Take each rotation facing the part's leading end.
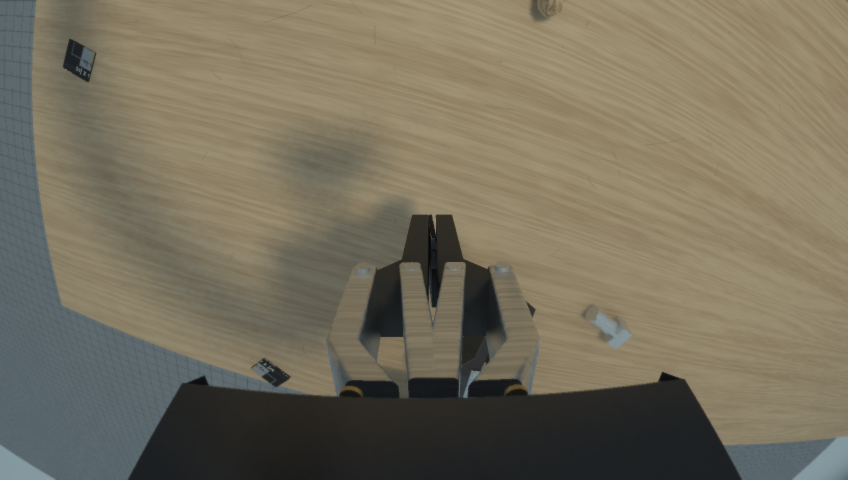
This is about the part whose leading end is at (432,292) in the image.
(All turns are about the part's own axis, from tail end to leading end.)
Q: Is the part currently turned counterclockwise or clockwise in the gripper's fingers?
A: clockwise
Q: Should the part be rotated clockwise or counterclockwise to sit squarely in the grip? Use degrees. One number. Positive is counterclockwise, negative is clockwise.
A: 4
